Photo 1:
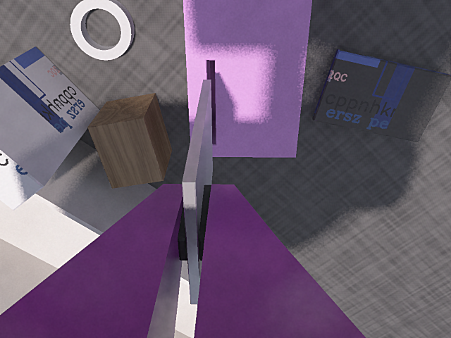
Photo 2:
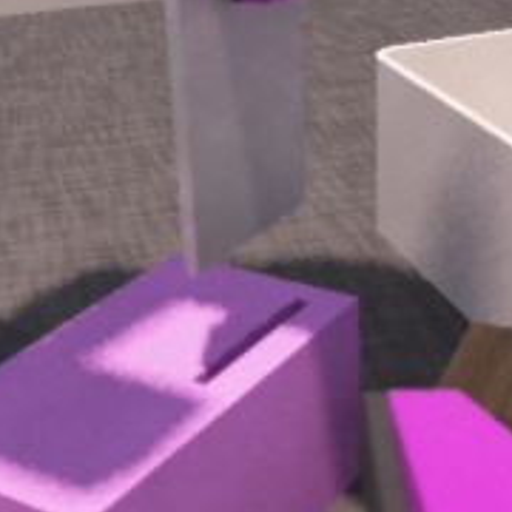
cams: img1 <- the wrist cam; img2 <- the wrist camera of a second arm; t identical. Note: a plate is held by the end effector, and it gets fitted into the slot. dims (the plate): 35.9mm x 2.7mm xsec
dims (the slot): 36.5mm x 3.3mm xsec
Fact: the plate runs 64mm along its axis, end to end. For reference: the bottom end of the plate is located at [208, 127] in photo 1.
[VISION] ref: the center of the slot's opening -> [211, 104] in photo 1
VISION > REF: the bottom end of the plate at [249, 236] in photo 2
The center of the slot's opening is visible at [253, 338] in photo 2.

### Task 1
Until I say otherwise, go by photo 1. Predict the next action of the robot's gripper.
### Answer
It's lined up and straight, so guide it straight in.
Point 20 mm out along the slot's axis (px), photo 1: [208, 125]
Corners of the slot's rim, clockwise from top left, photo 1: [206, 60], [214, 60], [216, 144], [208, 144]
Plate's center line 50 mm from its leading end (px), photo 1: [197, 211]
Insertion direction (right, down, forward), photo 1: [0.02, -0.51, 0.86]
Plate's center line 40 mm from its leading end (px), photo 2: [238, 15]
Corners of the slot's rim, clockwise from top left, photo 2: [190, 379], [295, 298], [309, 301], [205, 384]
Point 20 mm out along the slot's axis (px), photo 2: [248, 242]
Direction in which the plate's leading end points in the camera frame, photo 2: [0.07, 0.87, 0.48]
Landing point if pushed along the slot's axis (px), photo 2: [254, 338]
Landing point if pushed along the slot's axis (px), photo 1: [211, 105]
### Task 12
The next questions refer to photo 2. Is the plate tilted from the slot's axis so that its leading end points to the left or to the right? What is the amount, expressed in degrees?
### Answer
0°
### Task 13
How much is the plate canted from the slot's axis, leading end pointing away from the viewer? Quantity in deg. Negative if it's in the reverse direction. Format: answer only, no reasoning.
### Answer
0
